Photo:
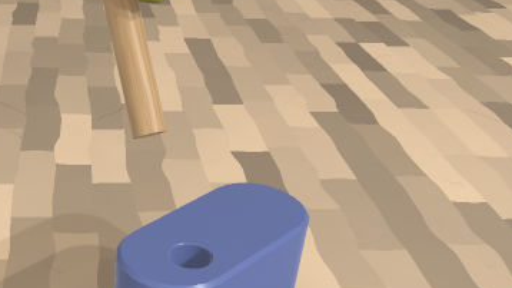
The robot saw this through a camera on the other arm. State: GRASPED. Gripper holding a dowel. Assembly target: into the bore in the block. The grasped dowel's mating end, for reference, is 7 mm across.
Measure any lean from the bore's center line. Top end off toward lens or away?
away
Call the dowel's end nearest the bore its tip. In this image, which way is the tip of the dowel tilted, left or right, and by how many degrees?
Right, 17.9 degrees
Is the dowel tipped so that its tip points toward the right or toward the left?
Its tip points toward the right.
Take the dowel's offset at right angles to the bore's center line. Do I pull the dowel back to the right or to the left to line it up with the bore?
right
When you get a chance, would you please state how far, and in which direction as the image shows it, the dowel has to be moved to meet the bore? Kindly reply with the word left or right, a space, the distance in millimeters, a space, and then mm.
right 10.7 mm
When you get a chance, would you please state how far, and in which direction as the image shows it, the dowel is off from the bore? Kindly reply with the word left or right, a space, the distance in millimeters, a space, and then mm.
left 10.7 mm
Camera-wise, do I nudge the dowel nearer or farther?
nearer
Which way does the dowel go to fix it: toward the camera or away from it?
Toward the camera, 4.7 mm.
